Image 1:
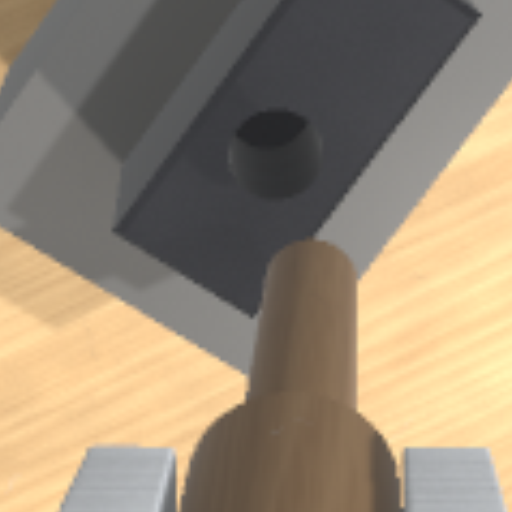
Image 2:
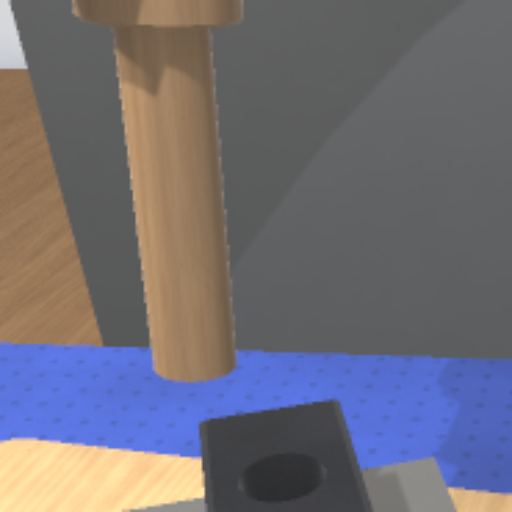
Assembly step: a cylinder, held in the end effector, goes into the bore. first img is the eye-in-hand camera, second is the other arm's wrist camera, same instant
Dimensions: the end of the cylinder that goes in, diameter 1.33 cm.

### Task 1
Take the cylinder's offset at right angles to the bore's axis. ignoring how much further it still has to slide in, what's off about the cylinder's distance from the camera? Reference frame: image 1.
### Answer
it's too far

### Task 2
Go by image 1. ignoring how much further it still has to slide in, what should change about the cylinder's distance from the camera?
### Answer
make it closer

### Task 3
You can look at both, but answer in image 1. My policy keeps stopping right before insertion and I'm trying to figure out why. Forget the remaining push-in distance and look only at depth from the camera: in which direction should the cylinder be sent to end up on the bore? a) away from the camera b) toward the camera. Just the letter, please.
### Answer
b

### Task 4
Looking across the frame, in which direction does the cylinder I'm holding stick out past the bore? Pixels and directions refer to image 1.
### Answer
To the right.

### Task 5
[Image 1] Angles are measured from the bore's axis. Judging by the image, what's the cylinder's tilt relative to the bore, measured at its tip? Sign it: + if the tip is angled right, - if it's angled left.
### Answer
7°

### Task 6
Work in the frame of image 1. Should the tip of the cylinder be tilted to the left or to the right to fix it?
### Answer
The tip should be tilted to the left.
